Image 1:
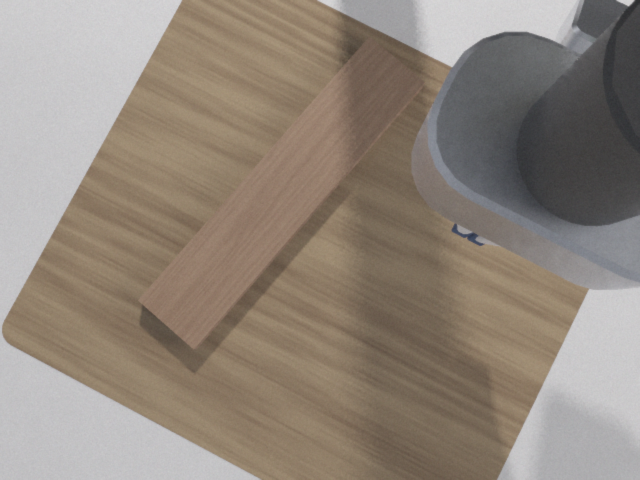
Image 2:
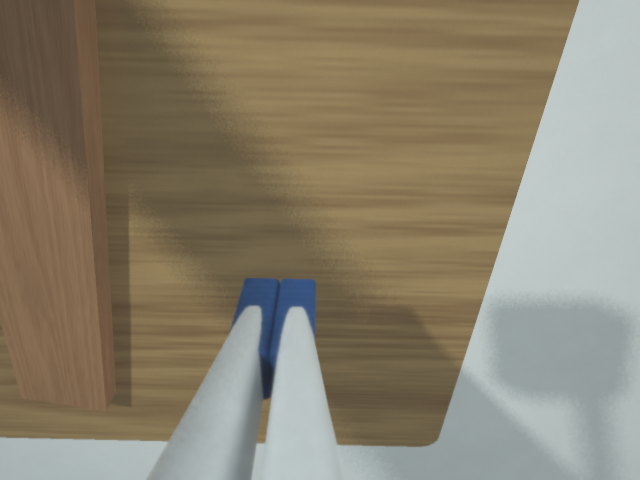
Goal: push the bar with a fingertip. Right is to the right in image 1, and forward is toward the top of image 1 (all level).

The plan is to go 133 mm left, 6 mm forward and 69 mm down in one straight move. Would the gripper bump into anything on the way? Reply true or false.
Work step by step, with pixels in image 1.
Path of the gripper's tip: (472, 226) to (237, 230)
Height above the table: 64 mm to -5 mm
After 112 mm, a finger hits the bar at (285, 240).
Answer: true
